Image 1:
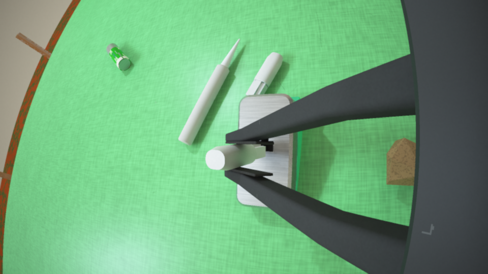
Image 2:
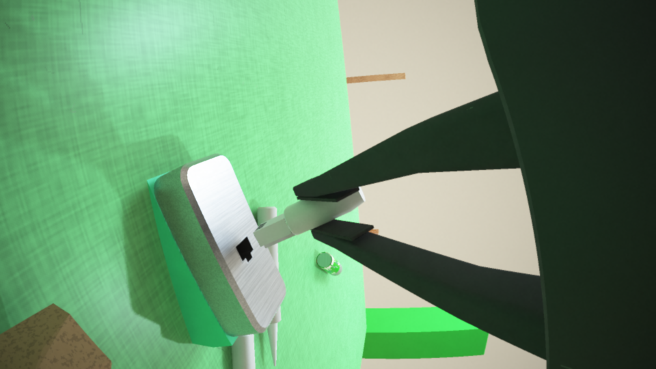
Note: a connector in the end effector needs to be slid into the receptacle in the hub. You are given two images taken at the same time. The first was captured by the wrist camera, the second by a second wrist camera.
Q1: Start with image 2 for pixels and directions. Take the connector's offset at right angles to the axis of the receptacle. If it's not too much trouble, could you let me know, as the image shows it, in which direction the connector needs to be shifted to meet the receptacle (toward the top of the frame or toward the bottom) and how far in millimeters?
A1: Toward the bottom of the frame, 3.5 mm
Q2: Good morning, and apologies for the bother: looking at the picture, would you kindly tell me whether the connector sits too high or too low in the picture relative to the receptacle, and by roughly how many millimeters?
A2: Too high, by 3.5 mm
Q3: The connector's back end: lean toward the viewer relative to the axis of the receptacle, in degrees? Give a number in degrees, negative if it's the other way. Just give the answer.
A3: -4
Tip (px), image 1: (257, 151)
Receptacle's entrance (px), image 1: (264, 146)
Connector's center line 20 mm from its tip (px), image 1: (241, 154)
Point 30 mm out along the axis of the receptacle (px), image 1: (247, 145)
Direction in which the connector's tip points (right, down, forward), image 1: [0.48, -0.05, 0.87]
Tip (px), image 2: (260, 235)
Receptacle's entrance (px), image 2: (244, 248)
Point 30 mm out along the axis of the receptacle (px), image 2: (307, 229)
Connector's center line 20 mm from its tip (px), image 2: (302, 216)
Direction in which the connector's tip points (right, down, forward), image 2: [-0.89, 0.42, 0.19]
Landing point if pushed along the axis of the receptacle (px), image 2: (243, 240)
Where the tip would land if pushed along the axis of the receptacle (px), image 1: (261, 150)
